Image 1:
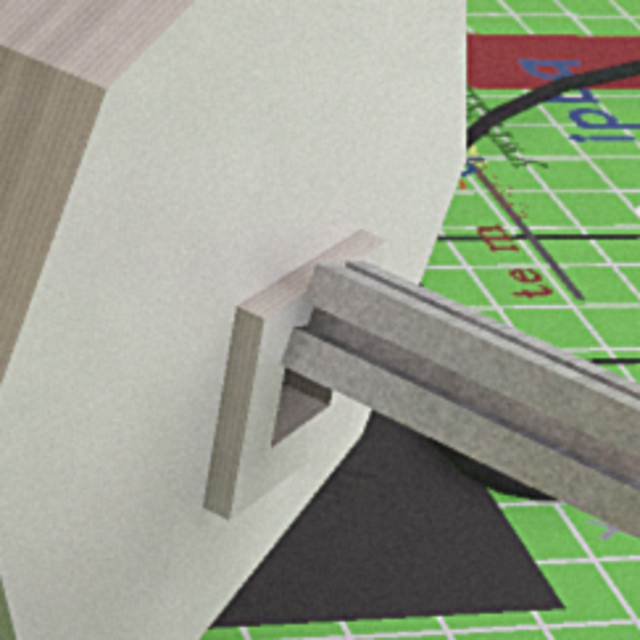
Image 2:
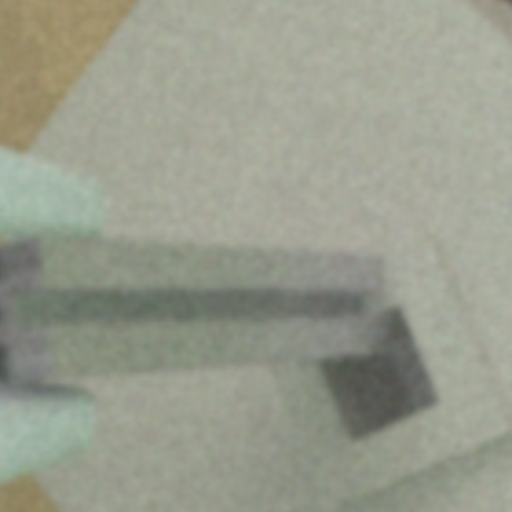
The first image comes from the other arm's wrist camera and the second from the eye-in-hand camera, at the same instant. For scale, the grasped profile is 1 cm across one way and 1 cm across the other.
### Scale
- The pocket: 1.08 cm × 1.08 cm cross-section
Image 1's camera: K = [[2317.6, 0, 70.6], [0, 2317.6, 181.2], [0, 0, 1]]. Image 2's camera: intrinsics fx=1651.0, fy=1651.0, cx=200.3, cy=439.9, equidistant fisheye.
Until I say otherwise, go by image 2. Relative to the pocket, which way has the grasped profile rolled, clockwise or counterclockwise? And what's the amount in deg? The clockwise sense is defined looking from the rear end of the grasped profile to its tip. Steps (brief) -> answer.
Across its tip, its midline runs from (338, 260) to (347, 356)
Matched to the pocket, that would run from (324, 264) to (361, 352)
So it's rolled about 19° clockwise
Final answer: 19° clockwise
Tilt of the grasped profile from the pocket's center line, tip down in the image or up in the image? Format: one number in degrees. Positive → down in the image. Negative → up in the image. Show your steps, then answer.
Tip at (343, 308)
50 mm back along its center line: (67, 312)
If it were straight, that would be at (70, 304)
The difference has a component of 8.1 px down in the image
At about 13.0 px/mm, that's 8.1 / 13.0 = 0.6 mm
Its rear end leans asin(0.6 / 50) = 1° that way, so its tip points up in the image
Final answer: -1
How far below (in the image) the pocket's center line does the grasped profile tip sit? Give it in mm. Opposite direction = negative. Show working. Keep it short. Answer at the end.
Tip at (343, 308), pocket at (375, 374)
Gap along the axis ≈ 0.2 mm
Pushed straight in, it lands at (344, 308)
Its miss has a component of 67.1 px up in the image
Scale that way ≈ 9.71 px/mm
Offset = 67.1 / 9.71 = 6.9 mm
Final answer: -6.9
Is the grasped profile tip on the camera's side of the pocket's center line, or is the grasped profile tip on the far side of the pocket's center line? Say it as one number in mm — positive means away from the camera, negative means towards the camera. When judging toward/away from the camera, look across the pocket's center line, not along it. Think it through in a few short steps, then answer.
Image 2: tip at (343, 308), pocket at (375, 374)
Image 1: tip at (322, 311), pocket at (309, 378)
Let g be the gap along the axis, d the offset away from image 2's camera, and s the offset downward in image 2
s ≈ -6.9 mm
In image 2 it looks 2.8 mm out along the axis: 0.4 g + 0.92 d + 0.05 s = 2.8
In image 1 it looks -1.5 mm out along the axis: 0.92 g - 0.38 d + 0.07 s = -1.5
Solving: g = 0.3 mm, d = 3.3 mm
Final answer: 3.3
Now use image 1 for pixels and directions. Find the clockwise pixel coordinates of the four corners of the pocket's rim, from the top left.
(288, 350), (348, 309), (330, 405), (270, 448)
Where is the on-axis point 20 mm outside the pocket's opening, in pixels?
(496, 466)
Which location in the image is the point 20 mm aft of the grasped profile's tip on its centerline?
(512, 400)
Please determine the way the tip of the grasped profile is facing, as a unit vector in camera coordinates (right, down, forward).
[-0.78, -0.36, 0.50]
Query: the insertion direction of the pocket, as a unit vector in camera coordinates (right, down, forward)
[-0.79, -0.35, 0.50]
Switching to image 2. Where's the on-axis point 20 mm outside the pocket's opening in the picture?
(288, 380)
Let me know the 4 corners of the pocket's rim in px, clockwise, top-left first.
(312, 347), (400, 304), (440, 402), (351, 443)
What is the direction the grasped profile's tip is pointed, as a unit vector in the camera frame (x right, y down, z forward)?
[0.50, -0.08, 0.86]
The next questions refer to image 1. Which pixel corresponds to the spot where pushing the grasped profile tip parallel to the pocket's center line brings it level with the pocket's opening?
(320, 310)
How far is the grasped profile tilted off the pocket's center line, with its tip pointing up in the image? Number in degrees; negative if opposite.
1
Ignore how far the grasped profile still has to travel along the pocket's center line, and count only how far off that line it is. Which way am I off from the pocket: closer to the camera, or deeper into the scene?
Closer to the camera.
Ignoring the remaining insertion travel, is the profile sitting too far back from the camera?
No.
